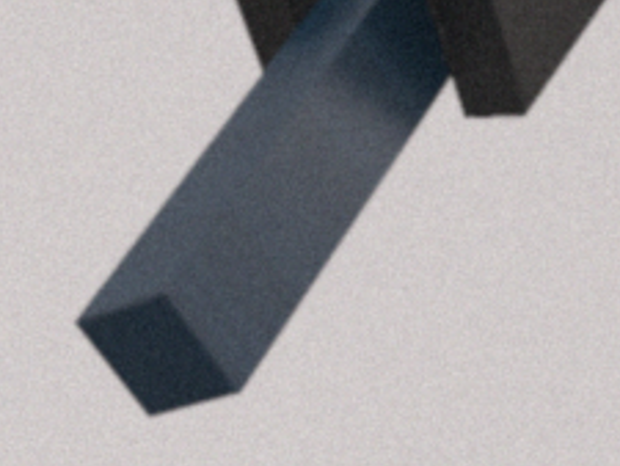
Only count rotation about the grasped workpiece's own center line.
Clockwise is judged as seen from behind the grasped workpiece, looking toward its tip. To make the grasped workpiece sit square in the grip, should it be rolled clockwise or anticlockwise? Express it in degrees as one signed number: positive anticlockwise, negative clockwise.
18
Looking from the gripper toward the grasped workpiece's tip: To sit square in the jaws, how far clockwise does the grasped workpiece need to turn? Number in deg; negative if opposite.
-18
